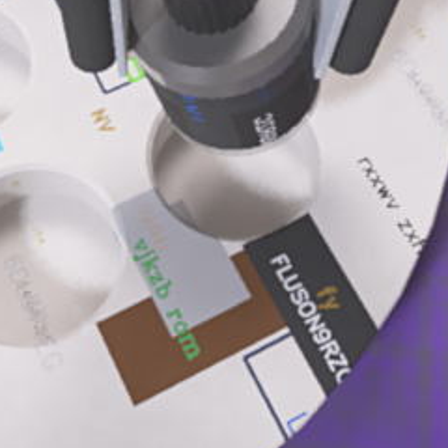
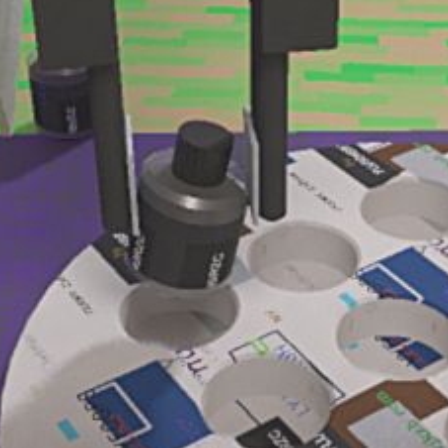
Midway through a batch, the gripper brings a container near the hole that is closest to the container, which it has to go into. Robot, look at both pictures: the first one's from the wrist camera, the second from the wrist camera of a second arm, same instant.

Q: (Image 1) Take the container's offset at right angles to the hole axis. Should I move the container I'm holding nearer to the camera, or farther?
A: I should move it nearer.
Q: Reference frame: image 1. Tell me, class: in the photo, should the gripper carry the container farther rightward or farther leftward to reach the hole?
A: It should carry it farther rightward.
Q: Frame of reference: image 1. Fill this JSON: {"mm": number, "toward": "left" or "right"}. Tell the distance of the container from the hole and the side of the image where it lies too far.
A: {"mm": 1.4, "toward": "left"}
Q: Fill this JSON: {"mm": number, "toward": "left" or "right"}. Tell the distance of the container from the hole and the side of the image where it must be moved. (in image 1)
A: {"mm": 1.4, "toward": "right"}
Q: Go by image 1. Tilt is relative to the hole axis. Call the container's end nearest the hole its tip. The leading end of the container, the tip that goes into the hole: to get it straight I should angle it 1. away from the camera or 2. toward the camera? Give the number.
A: 2
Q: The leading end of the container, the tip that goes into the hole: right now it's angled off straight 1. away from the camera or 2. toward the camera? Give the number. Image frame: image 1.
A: 1
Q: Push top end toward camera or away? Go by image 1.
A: away
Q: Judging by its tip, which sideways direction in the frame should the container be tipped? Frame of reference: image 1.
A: Left
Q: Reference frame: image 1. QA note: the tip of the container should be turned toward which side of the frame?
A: Left
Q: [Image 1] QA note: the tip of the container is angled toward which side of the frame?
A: Right
